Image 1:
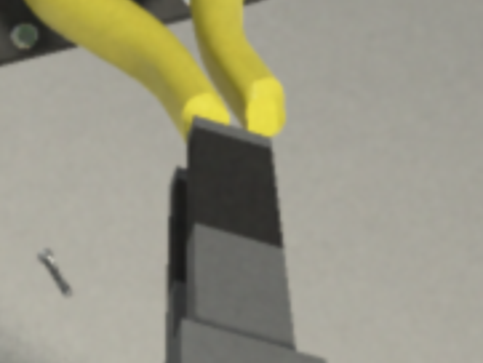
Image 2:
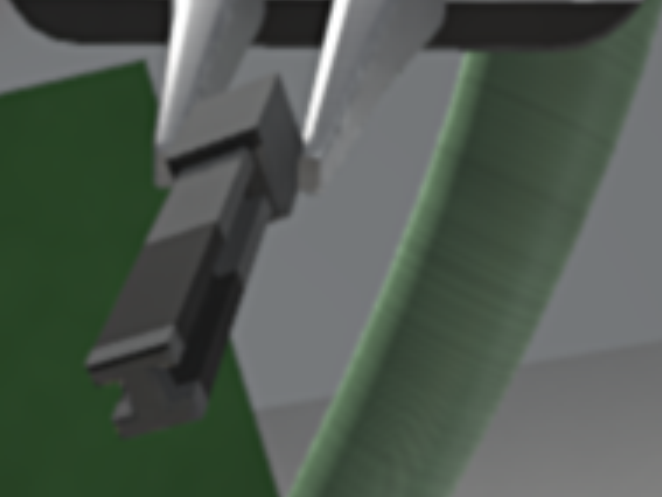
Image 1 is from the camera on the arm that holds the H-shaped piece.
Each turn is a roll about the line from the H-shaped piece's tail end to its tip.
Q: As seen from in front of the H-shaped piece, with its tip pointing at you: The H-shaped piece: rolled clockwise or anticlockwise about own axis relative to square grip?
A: Anticlockwise

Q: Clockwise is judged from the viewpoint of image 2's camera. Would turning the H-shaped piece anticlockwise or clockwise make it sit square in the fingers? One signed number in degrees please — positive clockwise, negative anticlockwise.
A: 23

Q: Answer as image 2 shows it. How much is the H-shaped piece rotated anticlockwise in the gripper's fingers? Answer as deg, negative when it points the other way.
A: 23

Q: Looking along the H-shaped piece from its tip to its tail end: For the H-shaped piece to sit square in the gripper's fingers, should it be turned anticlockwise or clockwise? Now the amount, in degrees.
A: Clockwise, 23°
